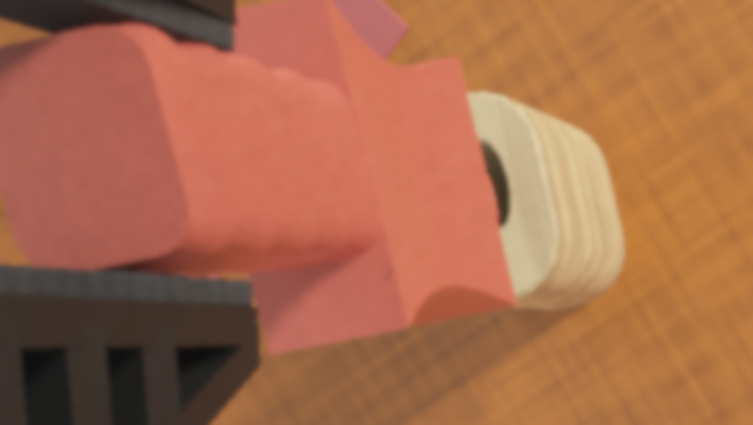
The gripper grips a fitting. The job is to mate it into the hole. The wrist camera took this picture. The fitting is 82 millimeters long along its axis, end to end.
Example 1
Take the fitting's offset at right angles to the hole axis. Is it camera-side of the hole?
Yes.
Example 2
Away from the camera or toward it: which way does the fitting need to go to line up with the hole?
away
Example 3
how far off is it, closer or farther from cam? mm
closer, 3 mm
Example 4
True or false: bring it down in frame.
False
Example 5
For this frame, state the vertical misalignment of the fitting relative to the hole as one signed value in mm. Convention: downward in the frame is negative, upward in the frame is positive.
-2 mm
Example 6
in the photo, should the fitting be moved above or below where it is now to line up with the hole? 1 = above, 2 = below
1
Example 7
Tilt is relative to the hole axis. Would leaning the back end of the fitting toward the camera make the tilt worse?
Yes
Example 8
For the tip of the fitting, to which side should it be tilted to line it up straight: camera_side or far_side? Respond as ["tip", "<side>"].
["tip", "camera_side"]
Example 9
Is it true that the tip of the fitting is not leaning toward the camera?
Yes
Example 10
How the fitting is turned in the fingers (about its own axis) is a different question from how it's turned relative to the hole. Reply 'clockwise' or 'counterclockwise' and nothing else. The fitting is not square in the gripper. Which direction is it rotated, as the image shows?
counterclockwise
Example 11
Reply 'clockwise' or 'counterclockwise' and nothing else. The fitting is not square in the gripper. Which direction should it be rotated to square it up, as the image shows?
clockwise
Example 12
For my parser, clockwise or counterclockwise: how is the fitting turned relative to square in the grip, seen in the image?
counterclockwise
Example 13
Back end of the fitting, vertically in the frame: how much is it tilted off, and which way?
2°, down
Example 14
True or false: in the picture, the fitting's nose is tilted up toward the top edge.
True
